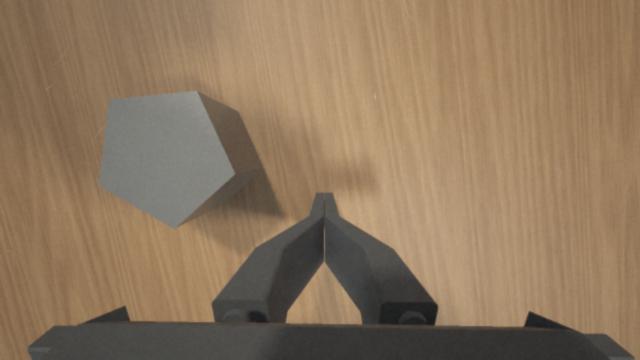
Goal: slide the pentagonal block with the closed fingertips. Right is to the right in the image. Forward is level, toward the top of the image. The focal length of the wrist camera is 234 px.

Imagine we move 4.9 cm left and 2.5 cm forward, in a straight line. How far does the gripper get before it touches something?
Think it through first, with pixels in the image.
Path of the gripper's tip: (324, 212) to (231, 165)
Height above the table: 0.5 cm to 0.5 cm
After 3.0 cm, a finger hits the pentagonal block at (220, 187).
Answer: About 3.0 cm

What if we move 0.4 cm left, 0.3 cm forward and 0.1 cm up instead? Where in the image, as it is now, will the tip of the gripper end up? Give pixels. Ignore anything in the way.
(316, 207)

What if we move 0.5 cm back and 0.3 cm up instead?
(324, 223)
